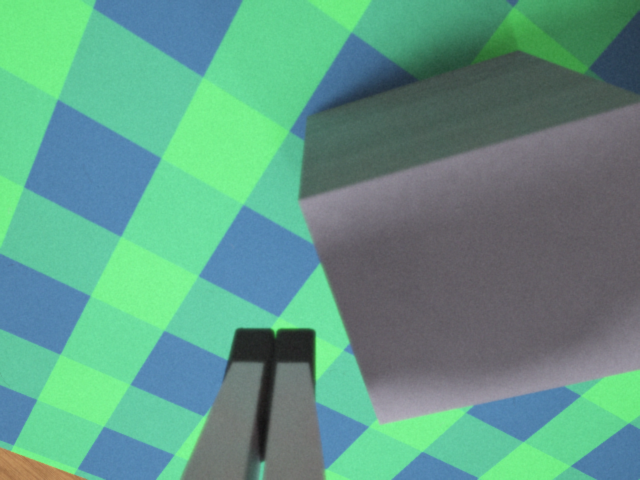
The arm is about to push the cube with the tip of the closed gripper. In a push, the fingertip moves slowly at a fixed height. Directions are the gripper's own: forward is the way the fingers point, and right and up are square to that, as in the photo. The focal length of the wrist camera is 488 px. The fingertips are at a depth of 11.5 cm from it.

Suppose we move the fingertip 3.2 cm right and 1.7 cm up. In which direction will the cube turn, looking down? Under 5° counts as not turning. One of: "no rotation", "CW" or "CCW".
no rotation
